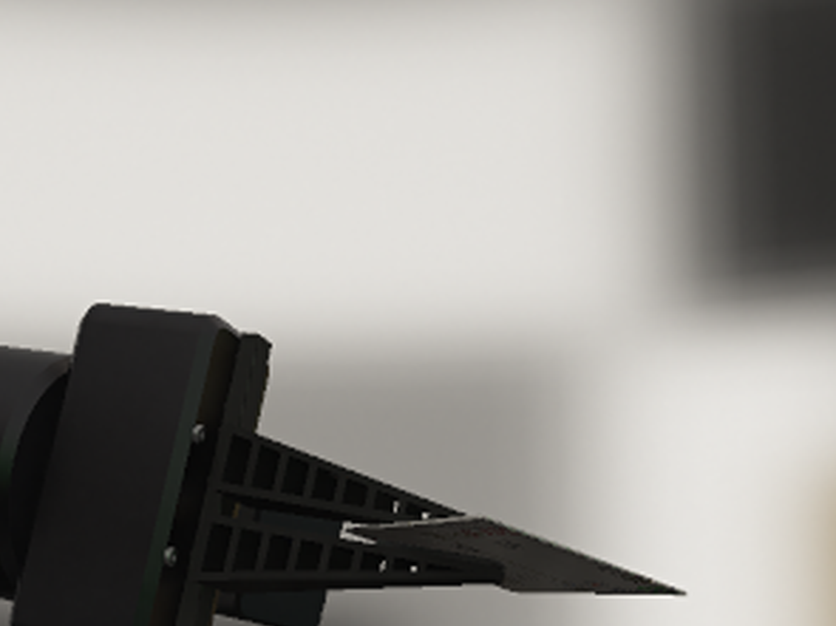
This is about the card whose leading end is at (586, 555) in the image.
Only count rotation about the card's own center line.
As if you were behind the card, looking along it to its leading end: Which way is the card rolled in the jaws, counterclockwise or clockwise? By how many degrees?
Counterclockwise, 5°

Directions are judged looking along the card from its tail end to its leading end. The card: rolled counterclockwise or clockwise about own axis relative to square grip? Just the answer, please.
Counterclockwise
